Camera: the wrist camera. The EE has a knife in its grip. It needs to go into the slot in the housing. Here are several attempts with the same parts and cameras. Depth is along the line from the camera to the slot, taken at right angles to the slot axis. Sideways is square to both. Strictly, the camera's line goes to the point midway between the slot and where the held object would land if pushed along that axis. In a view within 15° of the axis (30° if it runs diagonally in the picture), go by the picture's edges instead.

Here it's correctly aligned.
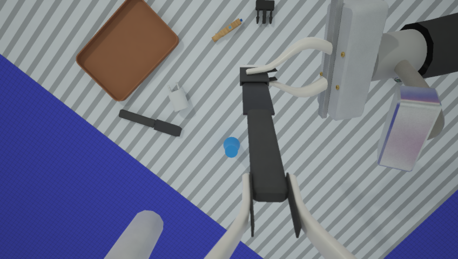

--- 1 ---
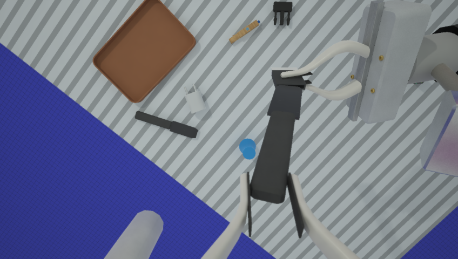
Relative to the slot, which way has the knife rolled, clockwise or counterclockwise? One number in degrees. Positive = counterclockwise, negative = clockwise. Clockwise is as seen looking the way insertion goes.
0.0
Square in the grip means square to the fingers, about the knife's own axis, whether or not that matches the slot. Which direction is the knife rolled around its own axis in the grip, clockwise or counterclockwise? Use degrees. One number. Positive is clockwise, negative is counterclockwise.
0.1

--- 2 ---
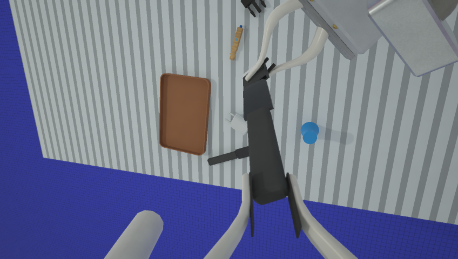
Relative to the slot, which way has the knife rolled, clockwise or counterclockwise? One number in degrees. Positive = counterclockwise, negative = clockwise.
-14.3
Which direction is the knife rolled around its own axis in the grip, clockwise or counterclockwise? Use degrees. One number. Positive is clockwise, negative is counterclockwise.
-28.5

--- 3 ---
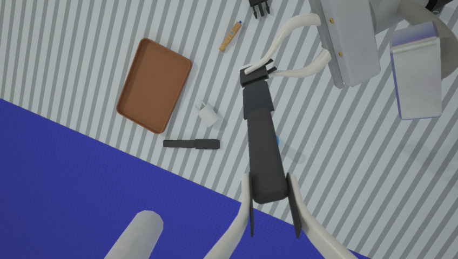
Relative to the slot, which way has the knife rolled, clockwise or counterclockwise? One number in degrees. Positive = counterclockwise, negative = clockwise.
0.0
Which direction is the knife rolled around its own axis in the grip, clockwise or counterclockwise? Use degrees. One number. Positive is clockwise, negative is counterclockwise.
-21.6

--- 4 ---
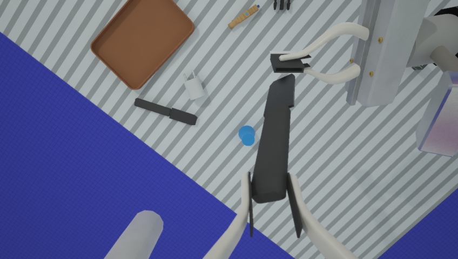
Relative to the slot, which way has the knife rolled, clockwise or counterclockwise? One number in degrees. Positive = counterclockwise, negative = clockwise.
31.7
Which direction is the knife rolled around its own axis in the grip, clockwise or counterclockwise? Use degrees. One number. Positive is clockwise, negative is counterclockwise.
-31.8

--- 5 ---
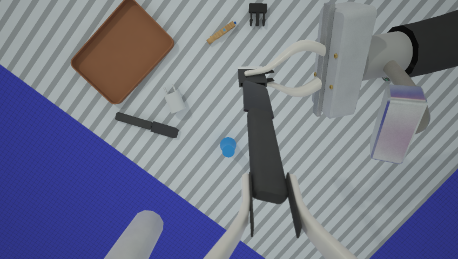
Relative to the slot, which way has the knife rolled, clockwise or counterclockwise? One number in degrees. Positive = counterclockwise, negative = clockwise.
-17.0
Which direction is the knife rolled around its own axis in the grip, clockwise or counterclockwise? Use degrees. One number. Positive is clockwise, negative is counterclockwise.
17.0

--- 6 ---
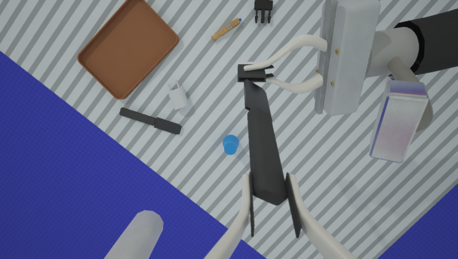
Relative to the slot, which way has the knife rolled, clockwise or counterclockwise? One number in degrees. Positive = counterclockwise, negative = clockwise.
-31.5
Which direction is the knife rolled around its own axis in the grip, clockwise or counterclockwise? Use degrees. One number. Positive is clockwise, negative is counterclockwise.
31.5

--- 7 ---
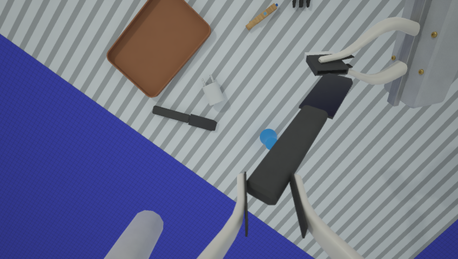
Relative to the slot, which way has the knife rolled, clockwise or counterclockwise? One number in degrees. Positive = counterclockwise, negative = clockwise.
-2.8
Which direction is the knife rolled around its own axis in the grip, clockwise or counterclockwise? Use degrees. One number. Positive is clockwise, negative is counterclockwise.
-2.0
